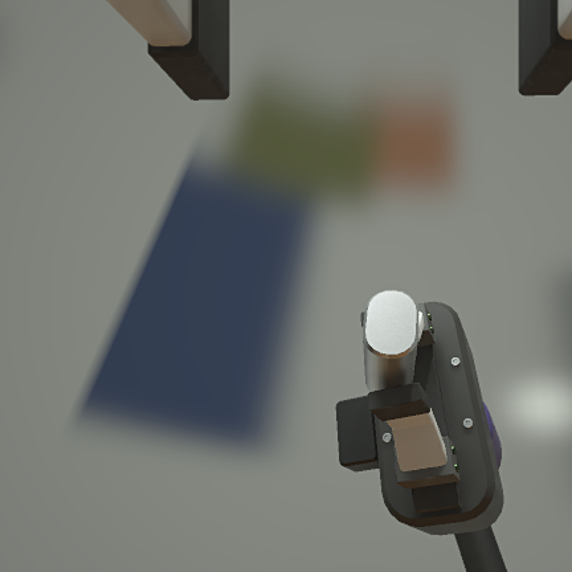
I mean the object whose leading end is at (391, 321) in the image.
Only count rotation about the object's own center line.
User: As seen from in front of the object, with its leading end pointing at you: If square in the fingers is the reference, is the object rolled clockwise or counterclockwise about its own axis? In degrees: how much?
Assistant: clockwise, 10 degrees
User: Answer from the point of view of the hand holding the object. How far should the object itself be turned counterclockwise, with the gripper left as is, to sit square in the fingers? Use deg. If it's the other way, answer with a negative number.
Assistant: -10
